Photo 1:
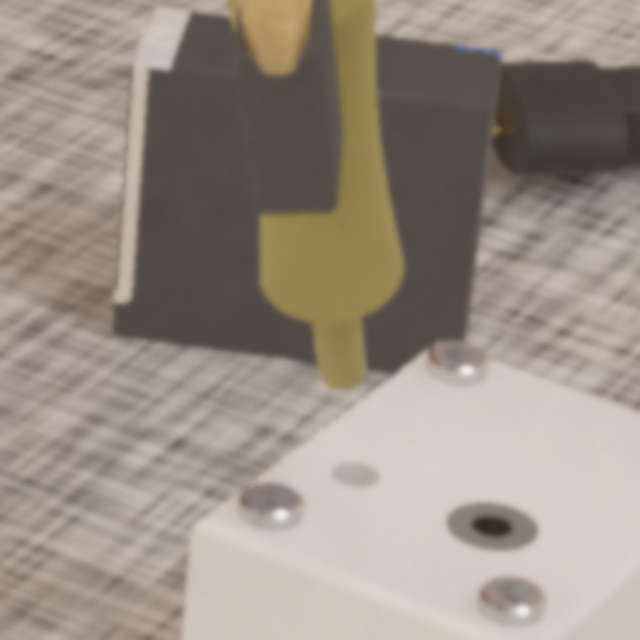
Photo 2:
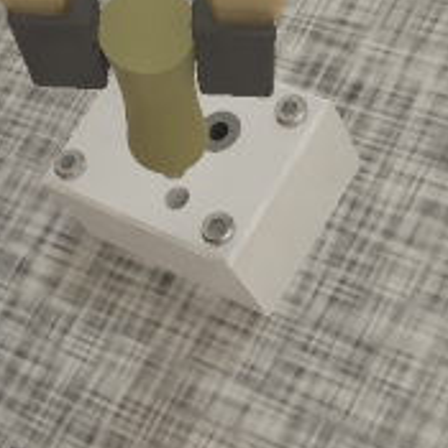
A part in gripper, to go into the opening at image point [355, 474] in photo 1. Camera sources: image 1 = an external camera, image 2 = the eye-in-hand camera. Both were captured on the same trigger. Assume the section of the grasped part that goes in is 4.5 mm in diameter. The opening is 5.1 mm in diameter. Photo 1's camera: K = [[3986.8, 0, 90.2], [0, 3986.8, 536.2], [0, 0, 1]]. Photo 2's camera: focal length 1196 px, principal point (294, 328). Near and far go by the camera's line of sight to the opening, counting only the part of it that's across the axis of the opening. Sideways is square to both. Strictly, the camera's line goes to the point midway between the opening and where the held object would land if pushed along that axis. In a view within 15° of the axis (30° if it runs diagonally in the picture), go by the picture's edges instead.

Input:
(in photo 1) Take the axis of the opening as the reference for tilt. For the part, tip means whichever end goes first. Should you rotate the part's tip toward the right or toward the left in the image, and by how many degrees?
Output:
Toward the left, 8°
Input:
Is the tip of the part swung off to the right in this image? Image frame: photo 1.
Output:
Yes.
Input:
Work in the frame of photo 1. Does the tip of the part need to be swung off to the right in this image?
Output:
No.
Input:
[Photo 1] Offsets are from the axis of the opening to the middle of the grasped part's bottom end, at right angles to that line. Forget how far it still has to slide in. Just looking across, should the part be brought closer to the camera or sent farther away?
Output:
farther away
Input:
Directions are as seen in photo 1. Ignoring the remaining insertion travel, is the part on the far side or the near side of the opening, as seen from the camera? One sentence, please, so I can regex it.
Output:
It is on the near side.
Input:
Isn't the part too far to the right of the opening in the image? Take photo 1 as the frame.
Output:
No
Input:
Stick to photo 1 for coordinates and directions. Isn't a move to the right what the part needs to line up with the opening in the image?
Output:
Yes
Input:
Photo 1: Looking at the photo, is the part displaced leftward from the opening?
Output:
Yes
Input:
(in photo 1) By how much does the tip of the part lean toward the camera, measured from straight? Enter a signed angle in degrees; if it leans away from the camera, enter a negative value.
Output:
-19°
